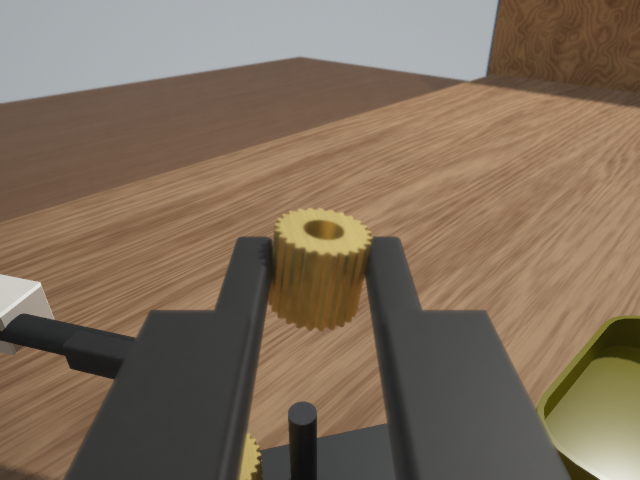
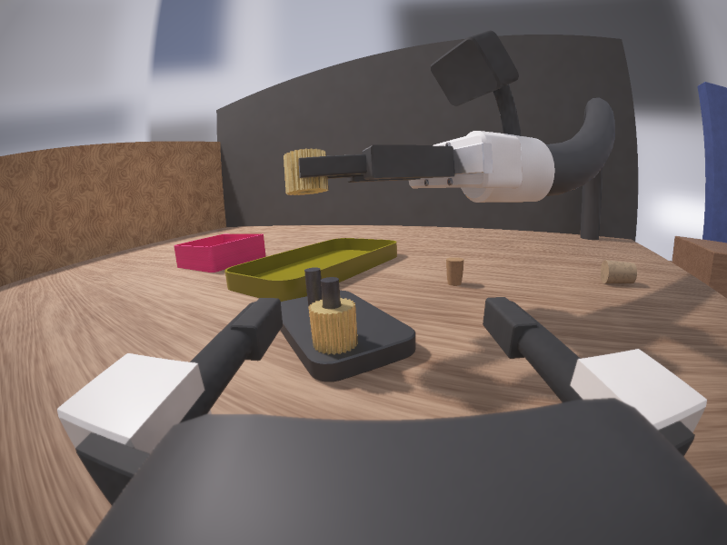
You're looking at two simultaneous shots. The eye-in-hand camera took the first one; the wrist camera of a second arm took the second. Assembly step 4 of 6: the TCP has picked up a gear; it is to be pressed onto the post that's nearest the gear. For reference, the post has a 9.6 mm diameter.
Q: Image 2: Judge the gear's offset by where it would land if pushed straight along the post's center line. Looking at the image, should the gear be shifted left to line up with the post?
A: Yes

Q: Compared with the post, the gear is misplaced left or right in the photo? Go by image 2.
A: Right

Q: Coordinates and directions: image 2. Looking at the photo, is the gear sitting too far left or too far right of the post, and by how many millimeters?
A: Too far right, 0.7 mm

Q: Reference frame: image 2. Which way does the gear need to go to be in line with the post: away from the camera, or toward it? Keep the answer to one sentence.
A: It needs to go toward the camera.

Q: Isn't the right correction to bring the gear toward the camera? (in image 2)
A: Yes

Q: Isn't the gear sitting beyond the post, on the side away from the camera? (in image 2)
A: Yes

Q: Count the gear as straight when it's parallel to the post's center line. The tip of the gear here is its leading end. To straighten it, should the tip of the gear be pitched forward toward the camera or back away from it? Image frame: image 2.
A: The tip should be pitched back away from the camera.

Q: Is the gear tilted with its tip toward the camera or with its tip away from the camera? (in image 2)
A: It's tilted 7° with its tip toward the camera.

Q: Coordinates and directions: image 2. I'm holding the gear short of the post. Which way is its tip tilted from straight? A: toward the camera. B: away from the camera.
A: A
